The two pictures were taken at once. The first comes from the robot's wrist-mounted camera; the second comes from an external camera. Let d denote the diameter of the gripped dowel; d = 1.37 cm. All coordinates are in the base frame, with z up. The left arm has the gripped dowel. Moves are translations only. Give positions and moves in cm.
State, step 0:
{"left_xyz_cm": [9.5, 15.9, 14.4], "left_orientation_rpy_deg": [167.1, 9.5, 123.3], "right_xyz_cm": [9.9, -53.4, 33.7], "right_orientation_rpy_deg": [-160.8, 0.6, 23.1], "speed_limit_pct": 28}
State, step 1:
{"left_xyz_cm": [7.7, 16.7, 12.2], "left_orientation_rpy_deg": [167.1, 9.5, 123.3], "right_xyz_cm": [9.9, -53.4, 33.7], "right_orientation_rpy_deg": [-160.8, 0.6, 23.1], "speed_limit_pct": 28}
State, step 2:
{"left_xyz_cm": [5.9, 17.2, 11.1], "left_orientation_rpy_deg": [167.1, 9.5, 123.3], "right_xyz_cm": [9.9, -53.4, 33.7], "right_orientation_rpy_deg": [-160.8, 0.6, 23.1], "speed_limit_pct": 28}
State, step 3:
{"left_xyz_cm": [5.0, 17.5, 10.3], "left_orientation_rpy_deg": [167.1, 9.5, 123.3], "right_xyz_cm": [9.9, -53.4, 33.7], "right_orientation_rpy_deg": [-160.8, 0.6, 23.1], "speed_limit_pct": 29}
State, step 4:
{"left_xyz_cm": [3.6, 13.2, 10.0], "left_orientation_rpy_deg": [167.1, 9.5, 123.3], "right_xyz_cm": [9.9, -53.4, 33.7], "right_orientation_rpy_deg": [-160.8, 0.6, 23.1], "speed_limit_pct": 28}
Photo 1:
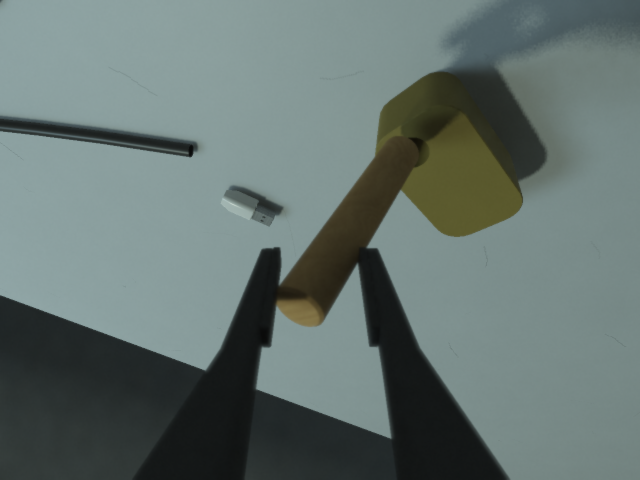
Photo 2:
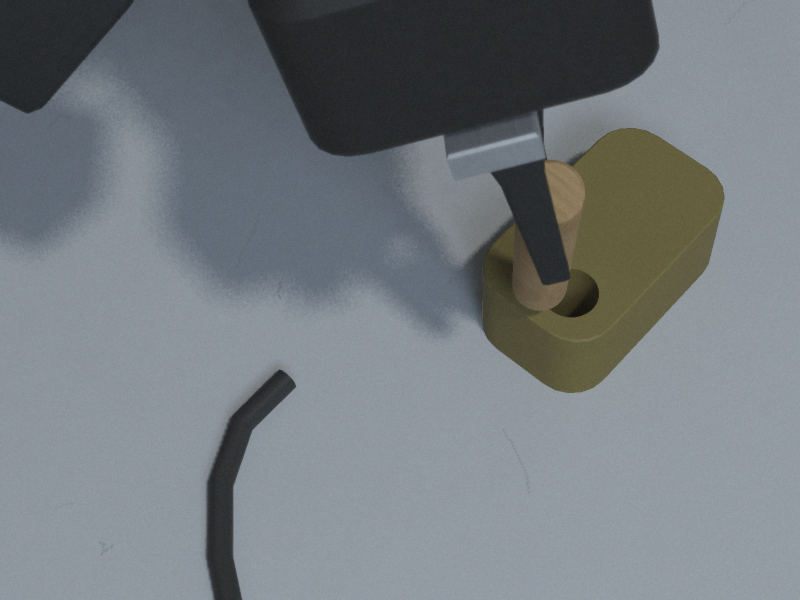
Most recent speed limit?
28%
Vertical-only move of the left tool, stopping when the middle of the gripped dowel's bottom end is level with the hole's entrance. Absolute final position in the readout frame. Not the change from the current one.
[3.6, 13.2, 8.6]
